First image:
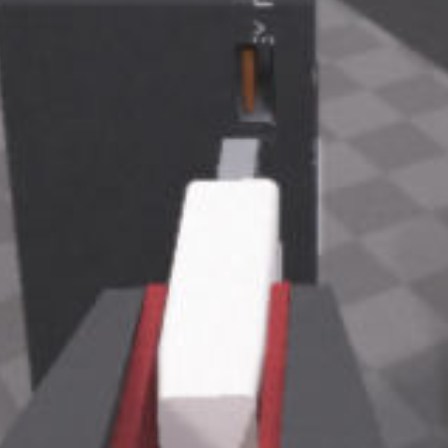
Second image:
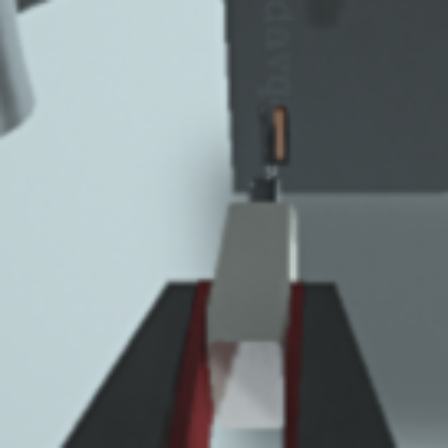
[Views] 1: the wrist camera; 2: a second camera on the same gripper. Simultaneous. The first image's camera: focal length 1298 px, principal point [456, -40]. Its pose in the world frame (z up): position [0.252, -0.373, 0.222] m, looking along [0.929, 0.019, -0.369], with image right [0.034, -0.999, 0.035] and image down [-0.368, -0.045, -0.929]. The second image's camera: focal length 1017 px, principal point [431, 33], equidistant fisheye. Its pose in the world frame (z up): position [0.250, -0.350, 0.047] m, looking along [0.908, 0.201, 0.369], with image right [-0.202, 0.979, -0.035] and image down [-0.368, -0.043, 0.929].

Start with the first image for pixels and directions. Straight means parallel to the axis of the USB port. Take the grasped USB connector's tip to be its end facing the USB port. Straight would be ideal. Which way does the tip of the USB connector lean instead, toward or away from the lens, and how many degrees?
Toward the lens, 2°

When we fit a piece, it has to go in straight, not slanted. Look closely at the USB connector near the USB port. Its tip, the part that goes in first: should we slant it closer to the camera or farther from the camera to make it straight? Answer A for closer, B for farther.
B

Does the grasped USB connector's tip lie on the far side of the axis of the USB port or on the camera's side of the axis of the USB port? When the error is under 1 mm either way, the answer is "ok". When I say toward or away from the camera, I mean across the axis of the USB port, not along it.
ok

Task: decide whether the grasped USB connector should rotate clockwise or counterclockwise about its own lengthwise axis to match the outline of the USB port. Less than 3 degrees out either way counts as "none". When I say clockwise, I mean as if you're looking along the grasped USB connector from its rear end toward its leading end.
none
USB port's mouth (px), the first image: [254, 83]
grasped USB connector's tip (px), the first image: [242, 179]
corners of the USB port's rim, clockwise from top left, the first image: [236, 45], [270, 45], [272, 121], [239, 121]
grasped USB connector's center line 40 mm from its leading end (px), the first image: [214, 409]
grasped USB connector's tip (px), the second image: [266, 208]
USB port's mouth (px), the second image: [274, 136]
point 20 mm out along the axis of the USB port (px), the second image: [268, 190]
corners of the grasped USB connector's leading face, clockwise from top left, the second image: [251, 176], [279, 176], [281, 240], [254, 240]
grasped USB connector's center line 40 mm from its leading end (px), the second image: [250, 358]
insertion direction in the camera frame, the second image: [-0.08, -0.37, 0.92]
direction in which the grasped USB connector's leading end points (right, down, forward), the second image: [-0.09, -0.33, 0.94]
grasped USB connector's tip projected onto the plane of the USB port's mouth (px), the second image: [275, 135]
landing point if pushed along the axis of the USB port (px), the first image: [254, 84]

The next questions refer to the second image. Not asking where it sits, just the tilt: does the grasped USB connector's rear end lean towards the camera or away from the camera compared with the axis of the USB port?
towards

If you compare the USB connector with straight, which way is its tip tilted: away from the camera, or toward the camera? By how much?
Away from the camera, 2 degrees
